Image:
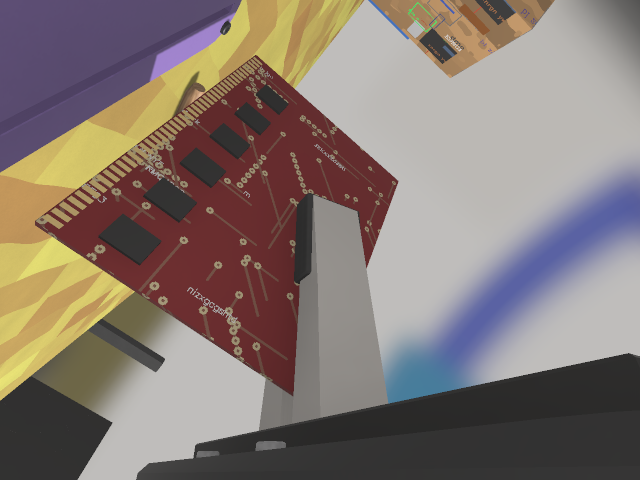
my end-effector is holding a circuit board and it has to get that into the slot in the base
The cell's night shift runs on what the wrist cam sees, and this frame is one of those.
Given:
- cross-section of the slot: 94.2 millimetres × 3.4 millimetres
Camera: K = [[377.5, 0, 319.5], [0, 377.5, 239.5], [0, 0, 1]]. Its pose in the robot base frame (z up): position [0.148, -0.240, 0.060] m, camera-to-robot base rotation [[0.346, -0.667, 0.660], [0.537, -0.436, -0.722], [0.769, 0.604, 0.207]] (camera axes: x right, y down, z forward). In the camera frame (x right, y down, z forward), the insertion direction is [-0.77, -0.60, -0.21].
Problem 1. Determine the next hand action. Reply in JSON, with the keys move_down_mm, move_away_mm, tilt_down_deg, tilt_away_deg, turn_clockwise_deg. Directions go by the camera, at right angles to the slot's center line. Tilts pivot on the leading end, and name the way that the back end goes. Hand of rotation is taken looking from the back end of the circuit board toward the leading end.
{"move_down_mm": -4.6, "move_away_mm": -8.2, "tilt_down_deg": 0, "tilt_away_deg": 0, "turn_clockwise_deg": 0}
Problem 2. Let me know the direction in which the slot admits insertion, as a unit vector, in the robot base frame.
[0.00, 0.00, -1.00]
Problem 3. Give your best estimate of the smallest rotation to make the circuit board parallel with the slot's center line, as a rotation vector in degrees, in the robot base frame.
[0, 0, 0]
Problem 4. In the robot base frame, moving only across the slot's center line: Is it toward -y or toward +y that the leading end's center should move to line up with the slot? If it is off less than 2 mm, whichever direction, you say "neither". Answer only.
+y
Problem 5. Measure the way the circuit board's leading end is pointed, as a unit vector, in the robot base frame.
[0.00, 0.01, -1.00]
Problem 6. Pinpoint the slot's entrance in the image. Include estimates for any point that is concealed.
(135,58)
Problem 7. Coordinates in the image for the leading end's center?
(177,114)
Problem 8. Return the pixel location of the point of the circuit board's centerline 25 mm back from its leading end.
(250,173)
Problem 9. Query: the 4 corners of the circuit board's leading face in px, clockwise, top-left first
(44,213), (252,56), (250,60), (44,217)
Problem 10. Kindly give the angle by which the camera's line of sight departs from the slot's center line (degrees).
68
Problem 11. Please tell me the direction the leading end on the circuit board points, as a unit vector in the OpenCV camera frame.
[-0.77, -0.61, -0.21]
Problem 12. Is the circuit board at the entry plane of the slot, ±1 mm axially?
No
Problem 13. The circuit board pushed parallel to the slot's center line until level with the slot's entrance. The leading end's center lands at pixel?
(135,82)
